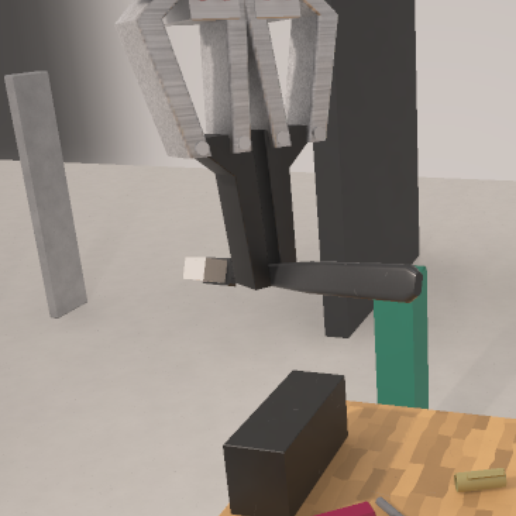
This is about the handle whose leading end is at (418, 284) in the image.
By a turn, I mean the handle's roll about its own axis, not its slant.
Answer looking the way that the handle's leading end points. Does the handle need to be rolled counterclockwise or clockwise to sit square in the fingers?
Clockwise
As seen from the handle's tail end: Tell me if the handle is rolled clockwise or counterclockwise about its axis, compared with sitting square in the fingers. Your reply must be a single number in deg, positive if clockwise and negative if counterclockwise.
-19.2
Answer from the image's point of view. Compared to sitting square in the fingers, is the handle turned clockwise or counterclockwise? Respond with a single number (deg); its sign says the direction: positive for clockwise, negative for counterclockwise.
+19.2
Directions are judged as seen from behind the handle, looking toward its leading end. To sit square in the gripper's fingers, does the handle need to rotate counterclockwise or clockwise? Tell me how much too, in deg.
Clockwise, 19.2 degrees
